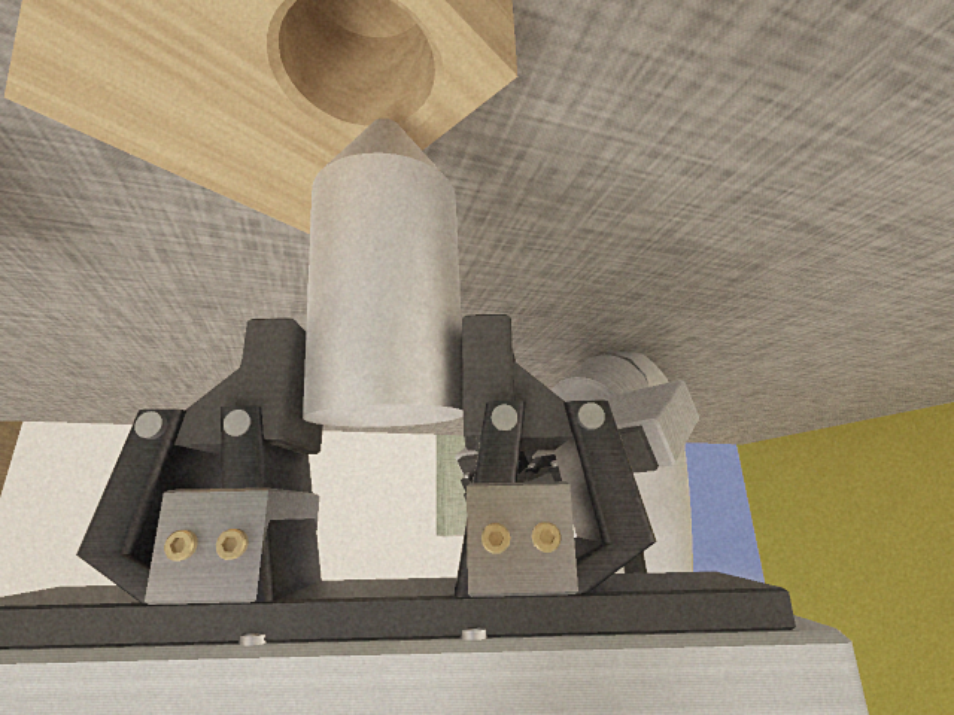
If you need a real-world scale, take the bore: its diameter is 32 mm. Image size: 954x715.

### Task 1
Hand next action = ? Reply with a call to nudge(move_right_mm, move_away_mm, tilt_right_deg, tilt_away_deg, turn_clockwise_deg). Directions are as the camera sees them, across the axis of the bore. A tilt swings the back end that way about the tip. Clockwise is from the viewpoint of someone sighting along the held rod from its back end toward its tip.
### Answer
nudge(-6.5, -11.6, -3, -4, 0)
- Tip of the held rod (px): [385, 128]
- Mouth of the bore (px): [358, 73]
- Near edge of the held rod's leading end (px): [386, 118]
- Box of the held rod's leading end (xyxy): [371, 118, 399, 138]
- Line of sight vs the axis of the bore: 41°
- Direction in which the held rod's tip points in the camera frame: [-0.05, -0.97, 0.25]
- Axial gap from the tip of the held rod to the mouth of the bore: 2.1 mm
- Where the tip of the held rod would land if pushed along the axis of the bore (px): [385, 121]
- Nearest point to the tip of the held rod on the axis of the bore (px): [358, 80]
